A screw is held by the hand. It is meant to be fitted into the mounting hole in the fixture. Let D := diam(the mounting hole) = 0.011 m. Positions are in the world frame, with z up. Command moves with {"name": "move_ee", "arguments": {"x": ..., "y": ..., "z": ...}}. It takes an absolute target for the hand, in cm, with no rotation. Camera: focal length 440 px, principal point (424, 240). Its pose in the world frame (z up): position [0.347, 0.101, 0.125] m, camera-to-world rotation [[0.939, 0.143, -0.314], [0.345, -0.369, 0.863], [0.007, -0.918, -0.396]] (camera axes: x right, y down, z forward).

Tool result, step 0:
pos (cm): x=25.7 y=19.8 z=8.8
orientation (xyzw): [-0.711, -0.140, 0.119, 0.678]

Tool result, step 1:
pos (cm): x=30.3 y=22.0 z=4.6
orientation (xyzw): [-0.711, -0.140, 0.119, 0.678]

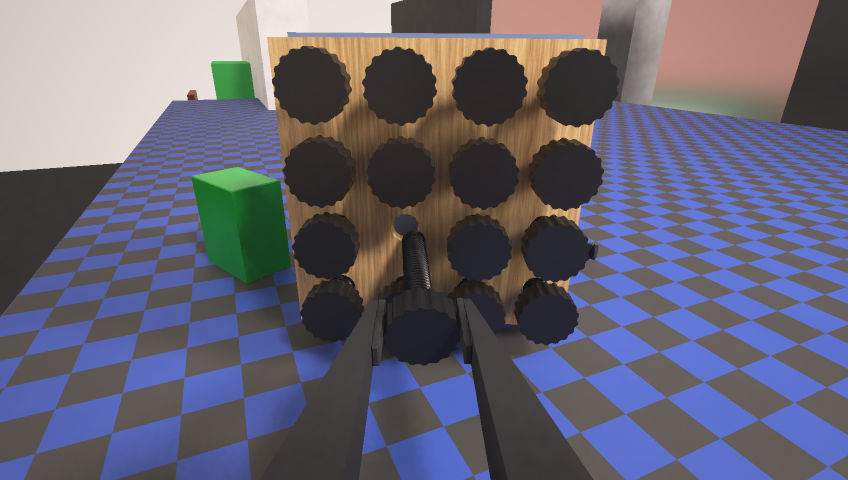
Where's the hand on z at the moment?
4.6 cm
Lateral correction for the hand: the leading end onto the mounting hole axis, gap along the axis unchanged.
{"name": "move_ee", "arguments": {"x": 30.0, "y": 21.9, "z": 5.0}}
